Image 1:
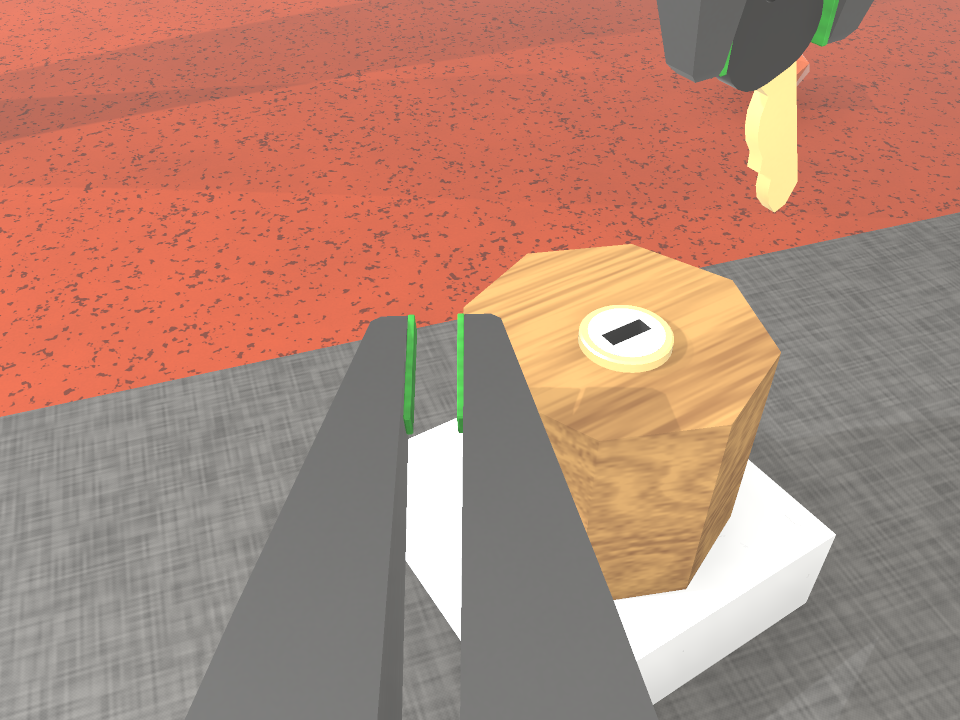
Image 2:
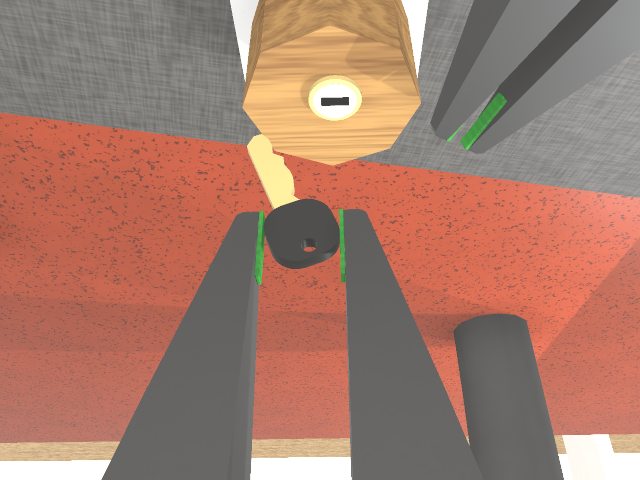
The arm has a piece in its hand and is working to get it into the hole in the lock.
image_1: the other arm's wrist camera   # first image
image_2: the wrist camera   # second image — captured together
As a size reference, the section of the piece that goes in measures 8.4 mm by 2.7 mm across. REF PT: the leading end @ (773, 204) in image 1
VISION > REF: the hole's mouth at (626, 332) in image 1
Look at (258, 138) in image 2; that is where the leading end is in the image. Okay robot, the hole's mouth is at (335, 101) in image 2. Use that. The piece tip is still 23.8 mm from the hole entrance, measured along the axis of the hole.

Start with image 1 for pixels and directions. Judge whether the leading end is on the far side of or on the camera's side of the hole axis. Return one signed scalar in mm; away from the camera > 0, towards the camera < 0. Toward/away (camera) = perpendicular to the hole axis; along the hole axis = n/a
12.3
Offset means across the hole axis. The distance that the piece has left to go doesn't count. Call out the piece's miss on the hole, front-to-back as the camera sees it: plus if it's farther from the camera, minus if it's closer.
+12.3 mm
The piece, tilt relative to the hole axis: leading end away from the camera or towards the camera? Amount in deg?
17° away
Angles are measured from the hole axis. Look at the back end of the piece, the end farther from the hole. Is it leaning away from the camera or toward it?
Toward it
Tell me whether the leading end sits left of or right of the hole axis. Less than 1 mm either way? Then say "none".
Right
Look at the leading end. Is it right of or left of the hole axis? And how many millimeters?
20.6 mm right
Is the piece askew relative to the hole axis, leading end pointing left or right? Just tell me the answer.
Right
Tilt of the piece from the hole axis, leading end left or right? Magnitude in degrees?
13° right
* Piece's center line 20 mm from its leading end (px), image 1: (769, 113)
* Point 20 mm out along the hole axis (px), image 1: (640, 240)
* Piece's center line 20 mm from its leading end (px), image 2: (280, 186)
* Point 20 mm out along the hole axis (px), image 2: (336, 145)
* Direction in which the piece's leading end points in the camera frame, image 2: [-0.37, -0.75, 0.54]
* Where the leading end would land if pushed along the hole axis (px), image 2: (263, 84)
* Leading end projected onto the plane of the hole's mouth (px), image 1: (745, 314)
